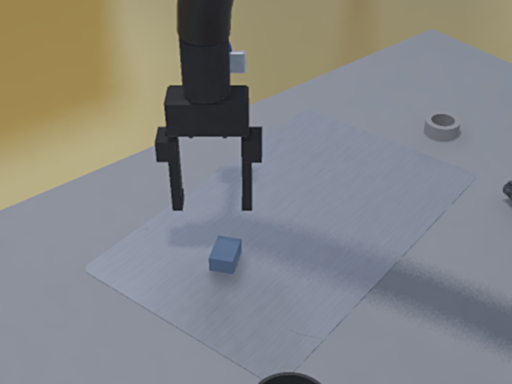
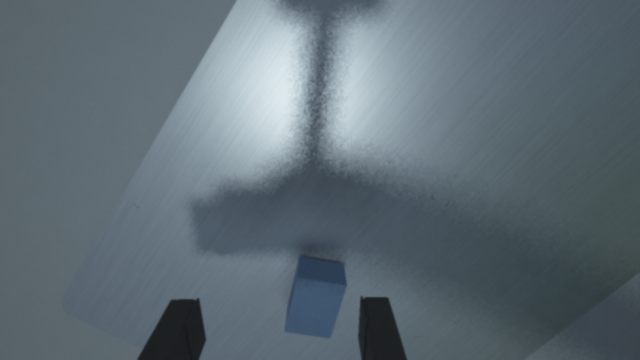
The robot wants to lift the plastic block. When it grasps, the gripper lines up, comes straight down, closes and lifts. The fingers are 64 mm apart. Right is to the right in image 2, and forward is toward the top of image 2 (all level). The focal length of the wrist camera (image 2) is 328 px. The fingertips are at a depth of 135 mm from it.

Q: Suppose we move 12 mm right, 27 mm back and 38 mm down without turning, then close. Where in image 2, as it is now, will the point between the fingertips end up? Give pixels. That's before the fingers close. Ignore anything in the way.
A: (312, 303)

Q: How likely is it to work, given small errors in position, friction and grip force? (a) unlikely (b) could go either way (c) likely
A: b
